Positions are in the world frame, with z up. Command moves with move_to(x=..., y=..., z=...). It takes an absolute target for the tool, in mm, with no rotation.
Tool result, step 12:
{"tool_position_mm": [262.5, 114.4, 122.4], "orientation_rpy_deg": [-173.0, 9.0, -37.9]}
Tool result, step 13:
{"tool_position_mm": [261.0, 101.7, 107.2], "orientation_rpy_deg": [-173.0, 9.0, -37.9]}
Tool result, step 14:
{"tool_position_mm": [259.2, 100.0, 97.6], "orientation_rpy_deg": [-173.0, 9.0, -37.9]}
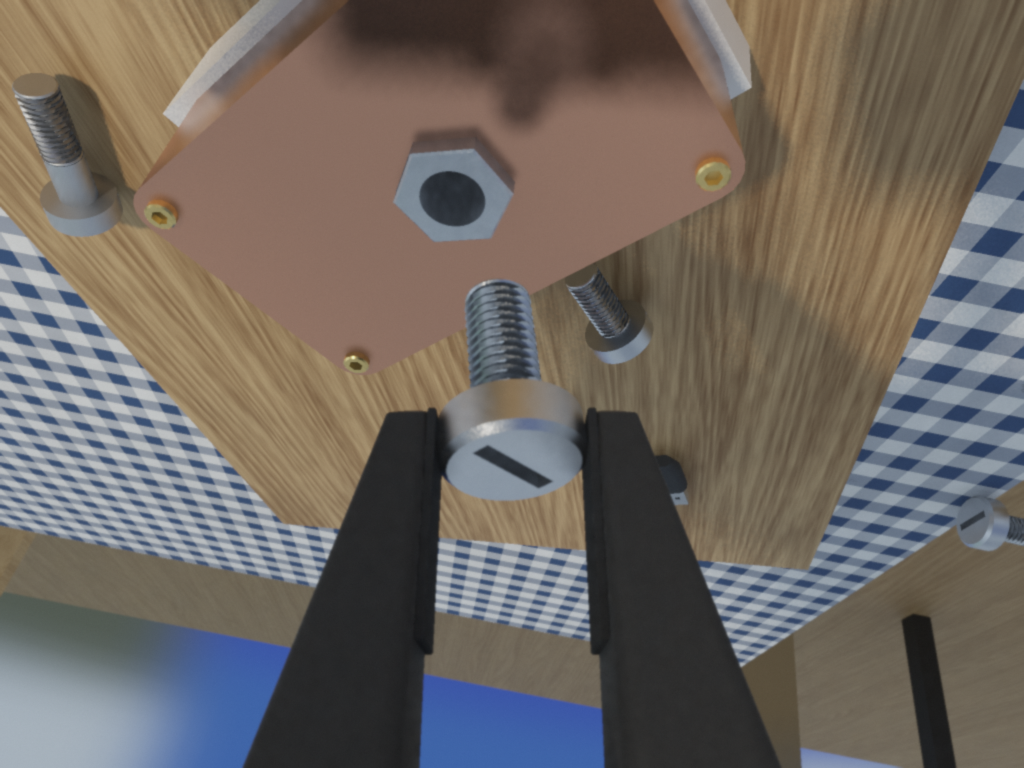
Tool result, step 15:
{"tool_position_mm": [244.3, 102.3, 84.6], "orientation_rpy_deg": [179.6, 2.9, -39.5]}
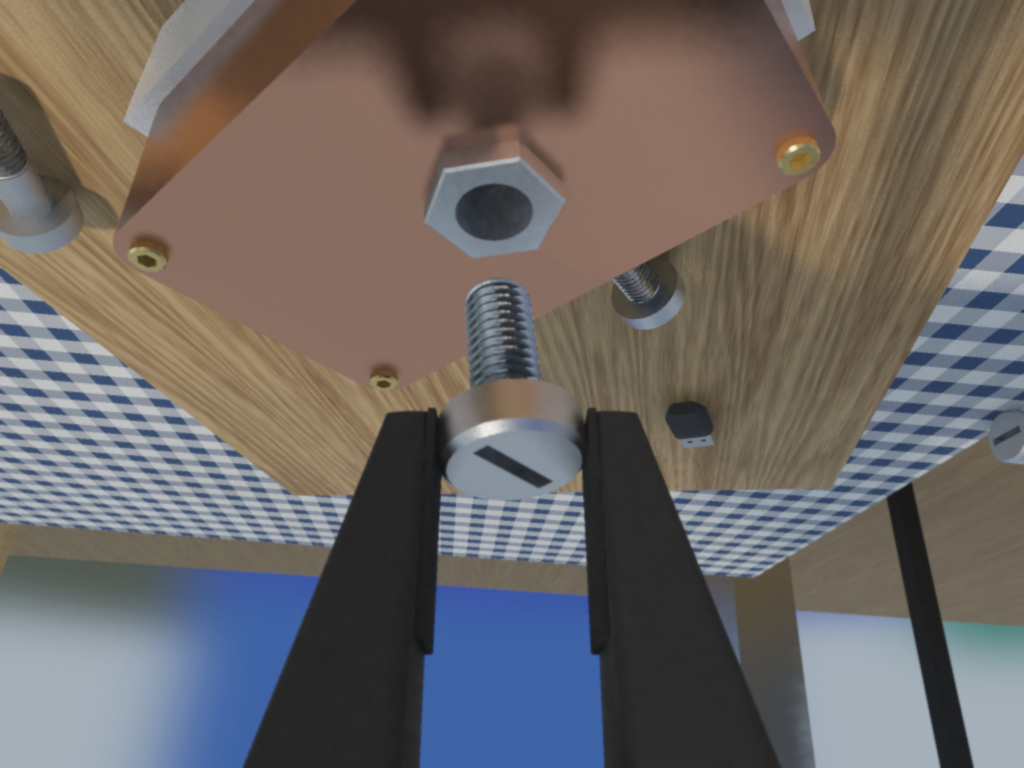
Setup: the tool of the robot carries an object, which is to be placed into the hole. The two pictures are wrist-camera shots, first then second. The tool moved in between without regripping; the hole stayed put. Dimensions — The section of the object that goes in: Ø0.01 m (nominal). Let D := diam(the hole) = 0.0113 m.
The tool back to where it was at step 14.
move_to(x=259.2, y=100.0, z=97.6)
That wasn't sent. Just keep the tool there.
move_to(x=244.3, y=102.3, z=84.6)
